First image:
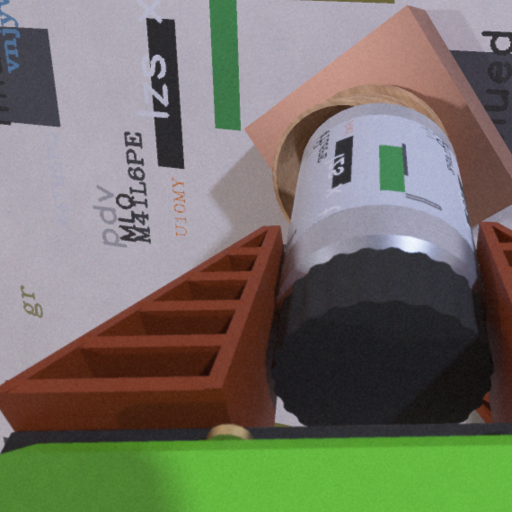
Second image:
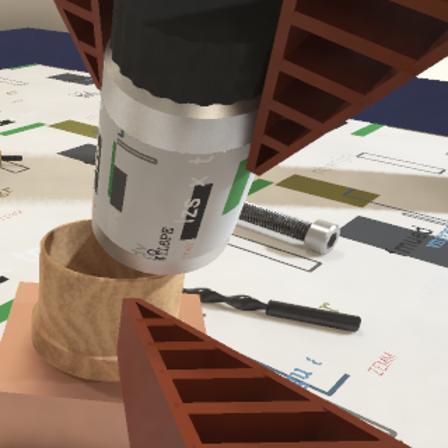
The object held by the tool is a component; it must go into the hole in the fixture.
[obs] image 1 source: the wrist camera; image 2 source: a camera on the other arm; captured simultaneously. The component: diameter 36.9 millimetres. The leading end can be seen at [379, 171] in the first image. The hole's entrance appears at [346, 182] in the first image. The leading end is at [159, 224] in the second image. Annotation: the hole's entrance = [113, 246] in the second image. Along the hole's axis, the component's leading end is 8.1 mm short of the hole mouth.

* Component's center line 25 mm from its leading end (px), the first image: [380, 235]
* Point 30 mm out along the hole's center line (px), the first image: [302, 211]
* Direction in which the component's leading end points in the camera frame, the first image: [-0.01, -0.64, 0.77]
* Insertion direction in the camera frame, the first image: [0.26, -0.32, 0.91]
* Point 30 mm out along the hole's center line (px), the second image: [123, 138]
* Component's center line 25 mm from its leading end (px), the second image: [176, 152]
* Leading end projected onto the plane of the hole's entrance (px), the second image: [155, 252]
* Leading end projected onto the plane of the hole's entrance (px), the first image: [387, 165]

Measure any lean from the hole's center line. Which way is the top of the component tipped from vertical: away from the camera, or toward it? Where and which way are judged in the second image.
toward

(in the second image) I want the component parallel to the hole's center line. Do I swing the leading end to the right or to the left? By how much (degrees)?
2° right

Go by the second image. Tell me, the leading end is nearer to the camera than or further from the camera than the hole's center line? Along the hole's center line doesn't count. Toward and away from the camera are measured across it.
Nearer

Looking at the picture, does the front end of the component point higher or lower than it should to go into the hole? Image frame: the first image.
higher
